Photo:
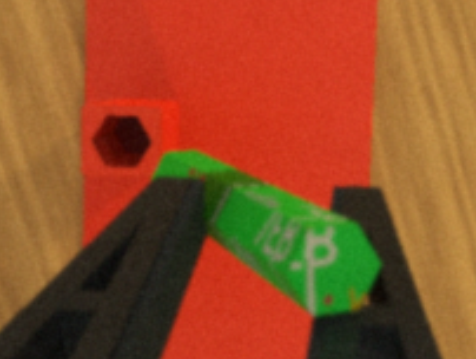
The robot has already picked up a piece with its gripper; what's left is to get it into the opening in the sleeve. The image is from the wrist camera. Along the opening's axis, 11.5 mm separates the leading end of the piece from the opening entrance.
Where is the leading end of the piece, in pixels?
(181, 177)
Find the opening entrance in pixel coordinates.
(121, 141)
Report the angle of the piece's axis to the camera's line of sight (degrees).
15°
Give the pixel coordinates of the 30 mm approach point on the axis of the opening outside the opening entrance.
(96, 155)
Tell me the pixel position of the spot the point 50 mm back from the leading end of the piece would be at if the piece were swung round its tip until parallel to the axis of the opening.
(156, 227)
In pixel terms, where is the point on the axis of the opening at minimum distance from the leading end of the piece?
(113, 146)
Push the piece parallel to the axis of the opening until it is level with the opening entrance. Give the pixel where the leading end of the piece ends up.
(185, 170)
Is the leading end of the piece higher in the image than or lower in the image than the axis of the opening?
lower
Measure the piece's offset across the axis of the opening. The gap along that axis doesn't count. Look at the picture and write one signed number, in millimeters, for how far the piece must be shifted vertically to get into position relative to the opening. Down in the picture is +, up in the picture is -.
-4.9 mm
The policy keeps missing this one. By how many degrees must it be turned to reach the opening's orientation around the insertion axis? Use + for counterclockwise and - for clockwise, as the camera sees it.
-4°
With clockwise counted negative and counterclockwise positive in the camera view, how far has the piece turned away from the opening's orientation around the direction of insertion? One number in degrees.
+4°
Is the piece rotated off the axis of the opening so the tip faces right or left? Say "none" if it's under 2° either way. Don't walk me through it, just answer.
left
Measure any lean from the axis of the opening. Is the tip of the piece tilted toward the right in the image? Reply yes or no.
no
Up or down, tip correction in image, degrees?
Down 2°
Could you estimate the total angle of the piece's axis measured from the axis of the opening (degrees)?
15°
